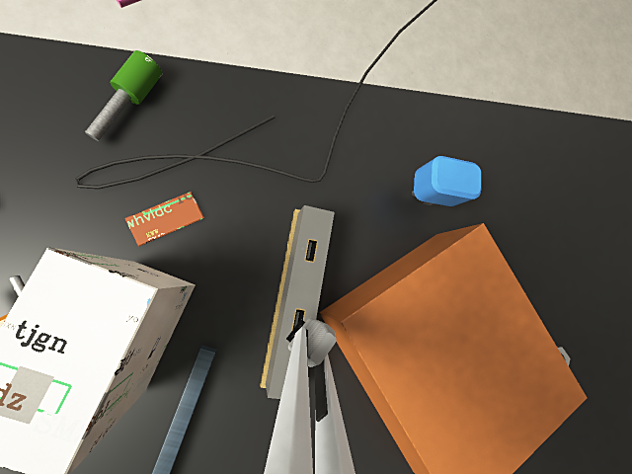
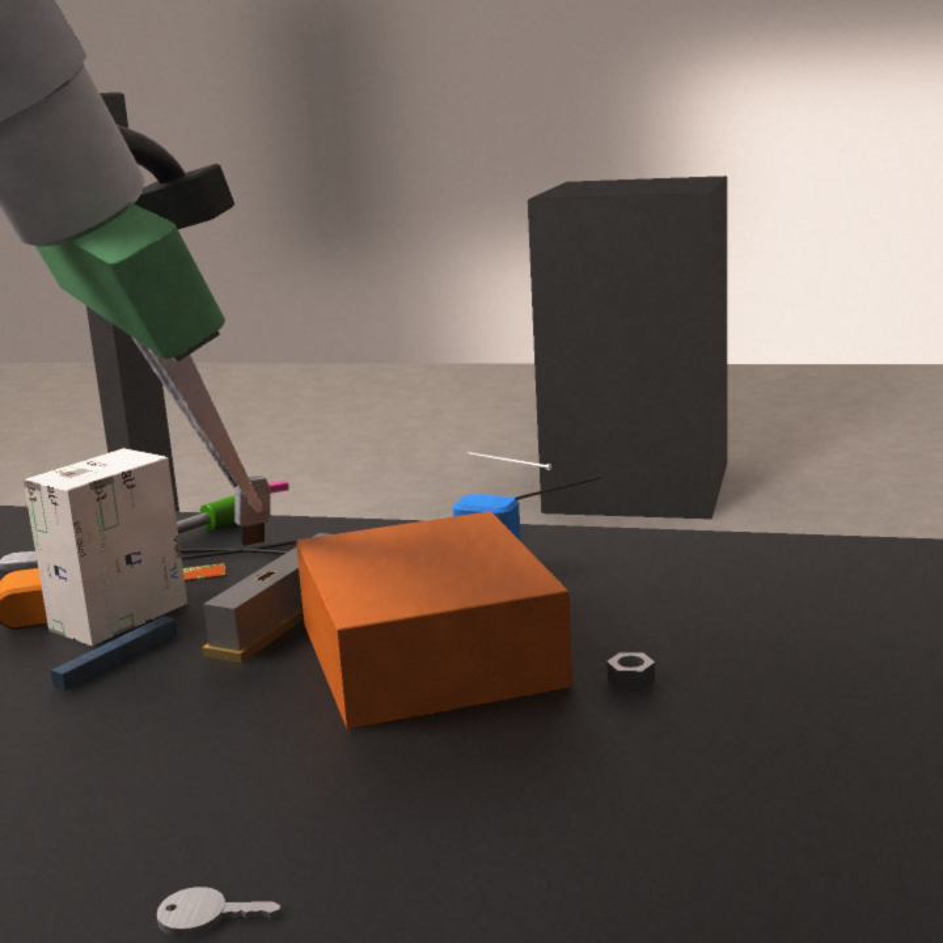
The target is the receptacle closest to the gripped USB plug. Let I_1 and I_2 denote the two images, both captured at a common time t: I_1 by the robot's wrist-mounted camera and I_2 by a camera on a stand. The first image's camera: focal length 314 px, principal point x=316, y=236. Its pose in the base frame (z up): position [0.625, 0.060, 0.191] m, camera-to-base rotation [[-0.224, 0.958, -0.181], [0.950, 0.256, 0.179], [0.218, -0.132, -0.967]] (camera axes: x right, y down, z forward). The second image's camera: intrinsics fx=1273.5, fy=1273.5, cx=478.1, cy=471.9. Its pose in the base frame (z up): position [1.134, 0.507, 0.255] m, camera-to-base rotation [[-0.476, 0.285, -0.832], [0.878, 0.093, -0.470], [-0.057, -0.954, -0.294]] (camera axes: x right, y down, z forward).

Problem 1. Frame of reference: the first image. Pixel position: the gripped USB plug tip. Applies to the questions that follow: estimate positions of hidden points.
x=296, y=331
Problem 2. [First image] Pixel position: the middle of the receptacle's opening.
x=298, y=320
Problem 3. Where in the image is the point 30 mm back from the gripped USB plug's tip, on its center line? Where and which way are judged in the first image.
x=317, y=344
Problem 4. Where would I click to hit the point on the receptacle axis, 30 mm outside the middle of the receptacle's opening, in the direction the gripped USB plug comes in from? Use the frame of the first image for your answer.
x=308, y=328
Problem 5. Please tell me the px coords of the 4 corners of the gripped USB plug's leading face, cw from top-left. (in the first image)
x=300, y=319, x=307, y=324, x=292, y=344, x=285, y=338
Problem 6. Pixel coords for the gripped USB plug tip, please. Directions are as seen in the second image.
x=252, y=542
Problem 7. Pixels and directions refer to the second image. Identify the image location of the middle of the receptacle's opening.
x=266, y=576
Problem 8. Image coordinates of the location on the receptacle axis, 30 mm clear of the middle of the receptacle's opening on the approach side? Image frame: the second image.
x=260, y=522
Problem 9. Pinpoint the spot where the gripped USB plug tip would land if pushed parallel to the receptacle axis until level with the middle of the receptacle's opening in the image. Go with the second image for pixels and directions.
x=256, y=577
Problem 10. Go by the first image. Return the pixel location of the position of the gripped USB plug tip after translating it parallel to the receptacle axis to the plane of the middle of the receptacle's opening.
x=291, y=326
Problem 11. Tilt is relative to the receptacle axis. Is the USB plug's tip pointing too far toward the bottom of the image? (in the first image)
No
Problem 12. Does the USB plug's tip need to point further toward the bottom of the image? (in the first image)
Yes
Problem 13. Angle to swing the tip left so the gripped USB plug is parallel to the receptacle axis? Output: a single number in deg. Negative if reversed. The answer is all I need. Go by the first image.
-8
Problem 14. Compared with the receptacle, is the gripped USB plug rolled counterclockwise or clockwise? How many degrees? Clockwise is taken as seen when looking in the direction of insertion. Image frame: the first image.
clockwise, 30°
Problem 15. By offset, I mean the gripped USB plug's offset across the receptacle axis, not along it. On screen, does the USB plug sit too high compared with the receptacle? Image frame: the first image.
No
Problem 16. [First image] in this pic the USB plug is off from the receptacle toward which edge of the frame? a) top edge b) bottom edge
b
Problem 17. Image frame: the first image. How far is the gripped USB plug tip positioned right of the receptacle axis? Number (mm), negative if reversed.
-4.3
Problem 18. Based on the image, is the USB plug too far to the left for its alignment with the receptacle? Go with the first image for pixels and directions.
Yes
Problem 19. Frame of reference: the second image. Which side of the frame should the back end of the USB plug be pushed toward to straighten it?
Left
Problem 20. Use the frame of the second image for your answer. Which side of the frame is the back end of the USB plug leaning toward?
Right
